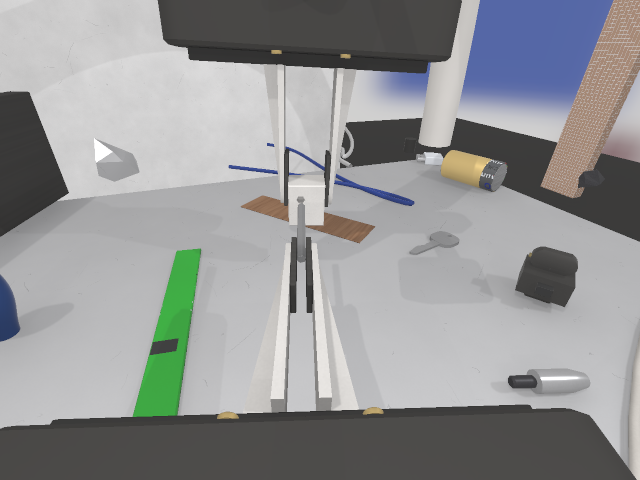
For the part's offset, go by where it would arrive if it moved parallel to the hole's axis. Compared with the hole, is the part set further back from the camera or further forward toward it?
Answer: Further forward
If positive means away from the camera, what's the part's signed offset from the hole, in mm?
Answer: -2.1 mm
